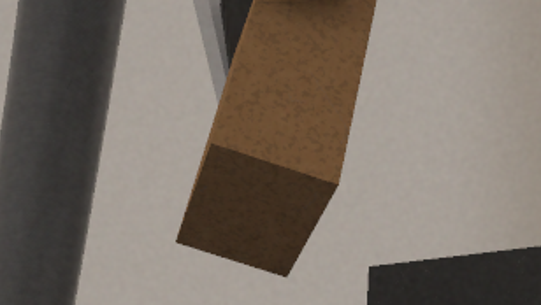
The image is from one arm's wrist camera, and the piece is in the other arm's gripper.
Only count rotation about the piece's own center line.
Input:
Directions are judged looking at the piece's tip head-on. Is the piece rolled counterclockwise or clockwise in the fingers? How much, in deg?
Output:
Clockwise, 5°

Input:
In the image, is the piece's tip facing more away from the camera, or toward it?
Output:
Toward
